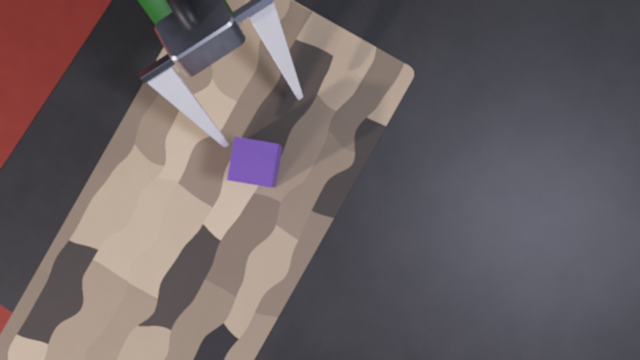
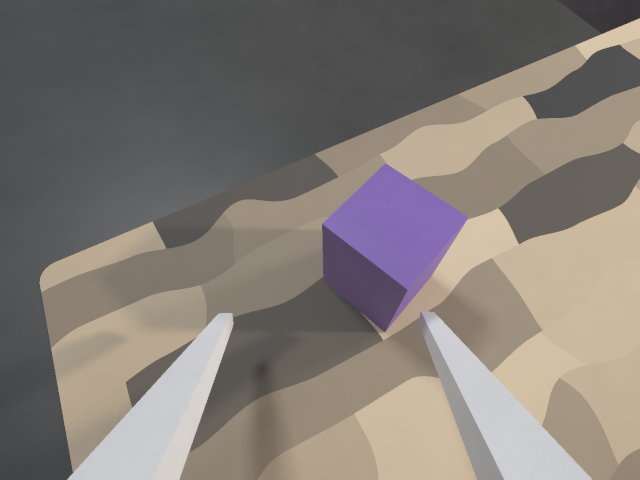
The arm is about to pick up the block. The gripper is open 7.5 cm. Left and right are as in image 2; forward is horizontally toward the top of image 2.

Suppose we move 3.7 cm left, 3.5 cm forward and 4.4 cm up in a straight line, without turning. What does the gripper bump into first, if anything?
The block
